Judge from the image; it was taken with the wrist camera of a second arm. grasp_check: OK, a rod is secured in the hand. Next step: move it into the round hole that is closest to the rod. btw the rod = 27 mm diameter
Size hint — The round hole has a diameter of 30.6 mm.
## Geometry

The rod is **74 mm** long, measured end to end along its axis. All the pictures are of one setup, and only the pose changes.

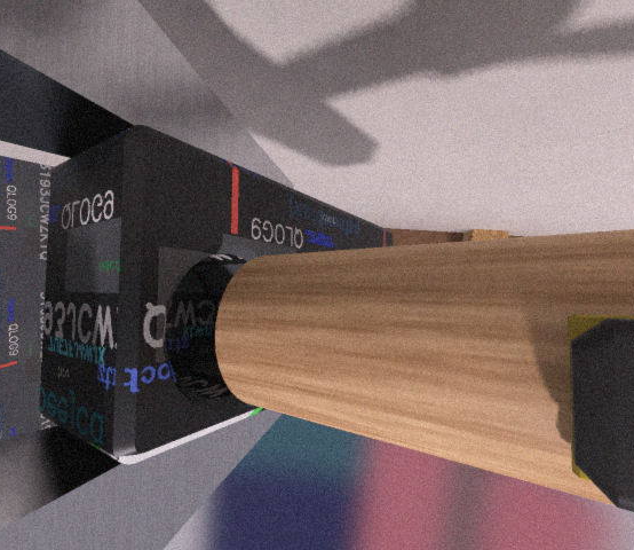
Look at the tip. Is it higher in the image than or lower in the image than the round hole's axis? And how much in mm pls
0.0 mm

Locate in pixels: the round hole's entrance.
[233, 325]

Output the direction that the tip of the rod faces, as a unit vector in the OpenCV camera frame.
[-0.80, 0.02, 0.61]

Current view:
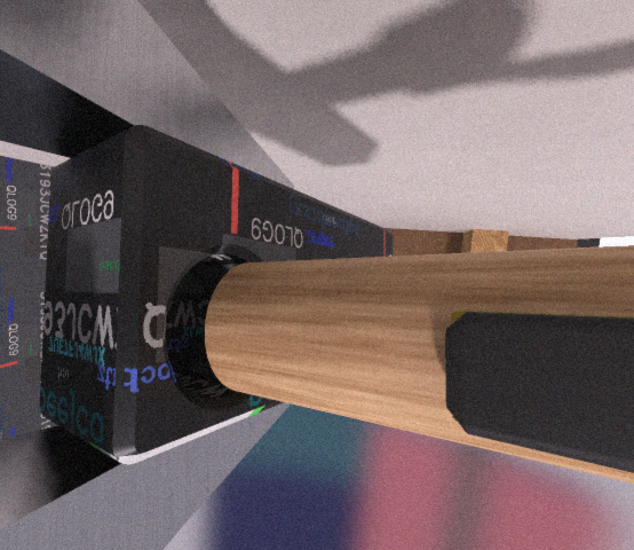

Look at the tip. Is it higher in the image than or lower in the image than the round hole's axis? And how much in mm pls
Higher, 0.3 mm

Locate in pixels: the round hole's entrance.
[233, 325]

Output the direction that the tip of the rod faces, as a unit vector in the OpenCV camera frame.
[-0.83, 0.01, 0.56]

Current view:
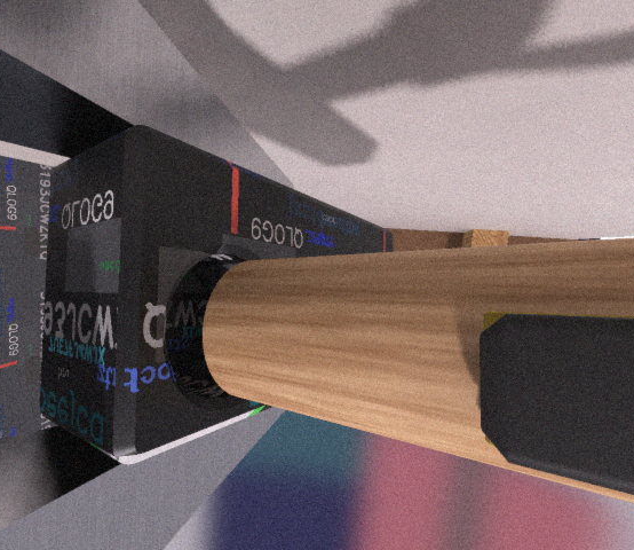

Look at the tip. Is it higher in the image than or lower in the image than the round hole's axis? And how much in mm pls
0.0 mm

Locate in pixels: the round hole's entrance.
[233, 325]

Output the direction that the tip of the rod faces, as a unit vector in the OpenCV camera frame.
[-0.80, 0.02, 0.60]
